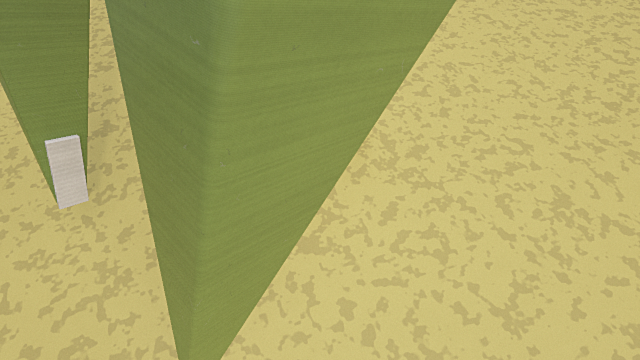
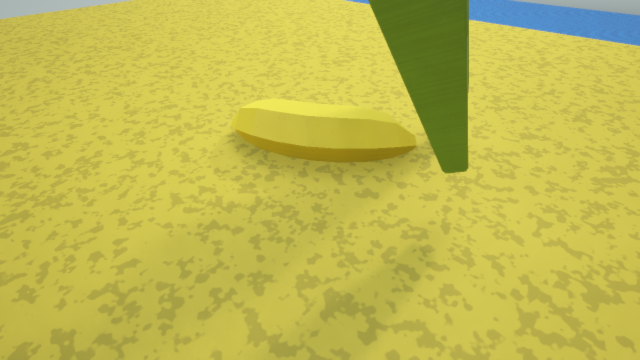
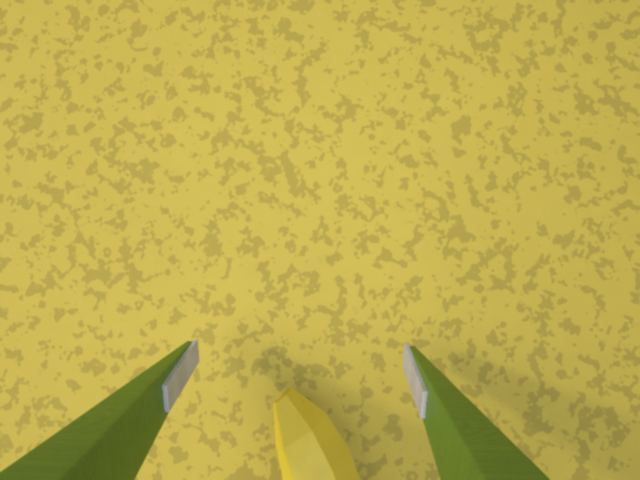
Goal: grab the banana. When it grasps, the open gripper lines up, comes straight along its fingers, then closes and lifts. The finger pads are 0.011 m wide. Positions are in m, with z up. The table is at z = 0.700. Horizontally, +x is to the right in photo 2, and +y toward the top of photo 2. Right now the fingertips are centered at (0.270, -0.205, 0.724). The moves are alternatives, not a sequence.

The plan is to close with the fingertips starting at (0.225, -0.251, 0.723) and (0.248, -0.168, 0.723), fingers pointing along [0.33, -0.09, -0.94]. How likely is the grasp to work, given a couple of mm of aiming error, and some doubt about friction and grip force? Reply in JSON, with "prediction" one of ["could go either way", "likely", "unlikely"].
{"prediction": "unlikely"}

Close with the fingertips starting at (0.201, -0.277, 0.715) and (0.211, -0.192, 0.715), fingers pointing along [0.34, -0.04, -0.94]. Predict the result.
A finger hits the banana on the way in.

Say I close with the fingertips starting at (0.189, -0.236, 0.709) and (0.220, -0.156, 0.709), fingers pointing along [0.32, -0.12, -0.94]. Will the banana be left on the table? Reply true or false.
false
